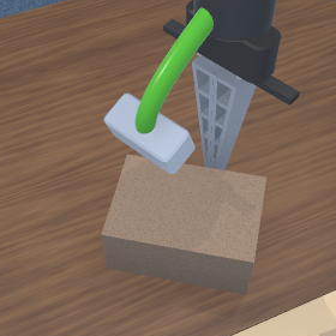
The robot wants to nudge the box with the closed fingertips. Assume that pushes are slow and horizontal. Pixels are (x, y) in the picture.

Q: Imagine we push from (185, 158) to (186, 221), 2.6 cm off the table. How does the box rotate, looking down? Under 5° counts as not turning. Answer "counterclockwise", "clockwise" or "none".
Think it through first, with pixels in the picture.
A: In the picture, it goes mostly down.
The center of mass is at (185, 223).
The push's line passes through the center of mass.
Pushing down, through the center of mass, slides it with almost no turn.
Answer: none
